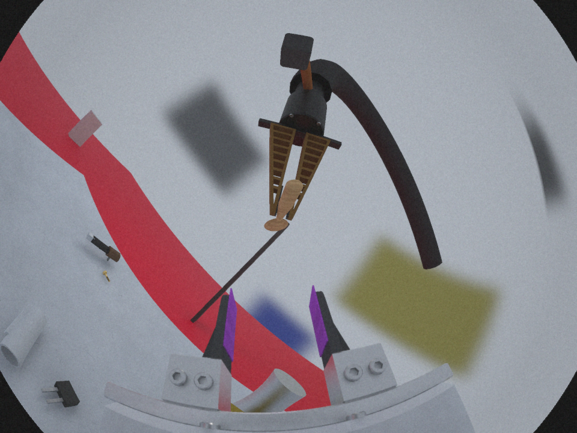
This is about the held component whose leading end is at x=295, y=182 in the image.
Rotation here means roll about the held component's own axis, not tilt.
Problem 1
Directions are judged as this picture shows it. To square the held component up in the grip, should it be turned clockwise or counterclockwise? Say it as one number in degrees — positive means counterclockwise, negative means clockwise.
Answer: -15
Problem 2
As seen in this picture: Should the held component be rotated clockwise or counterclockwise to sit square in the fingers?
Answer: clockwise
